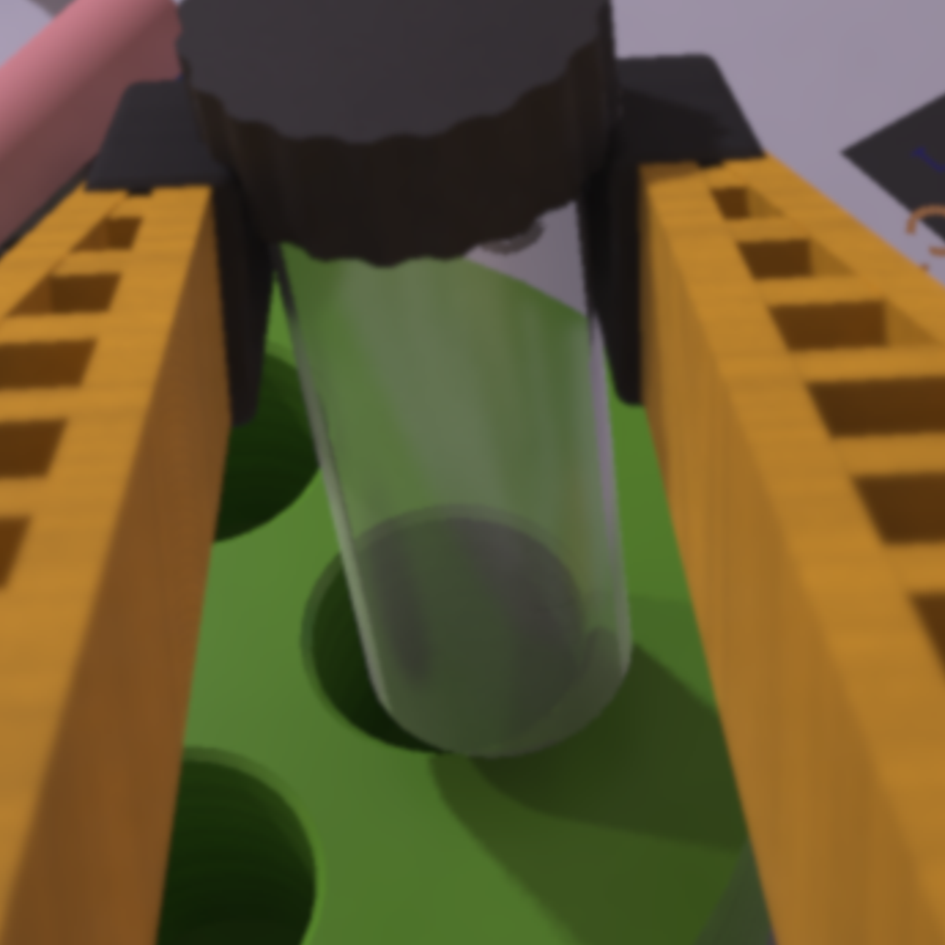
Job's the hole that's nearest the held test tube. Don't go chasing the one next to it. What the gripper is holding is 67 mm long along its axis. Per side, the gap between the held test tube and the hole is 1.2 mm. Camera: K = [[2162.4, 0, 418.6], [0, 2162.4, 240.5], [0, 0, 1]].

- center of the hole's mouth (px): (447, 625)
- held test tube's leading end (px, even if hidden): (500, 651)
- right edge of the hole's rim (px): (584, 601)
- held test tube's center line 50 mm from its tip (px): (425, 205)
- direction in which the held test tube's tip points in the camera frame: [0.13, 0.73, 0.67]
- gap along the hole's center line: 5.2 mm
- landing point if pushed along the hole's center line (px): (505, 684)
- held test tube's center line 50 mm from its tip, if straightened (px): (434, 236)

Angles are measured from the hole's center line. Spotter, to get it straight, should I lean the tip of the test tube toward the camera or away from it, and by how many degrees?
Away from the camera, 4°

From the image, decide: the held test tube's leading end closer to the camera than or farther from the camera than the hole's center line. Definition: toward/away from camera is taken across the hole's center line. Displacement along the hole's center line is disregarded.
closer

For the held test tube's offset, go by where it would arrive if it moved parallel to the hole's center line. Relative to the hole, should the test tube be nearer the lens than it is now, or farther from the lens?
Farther
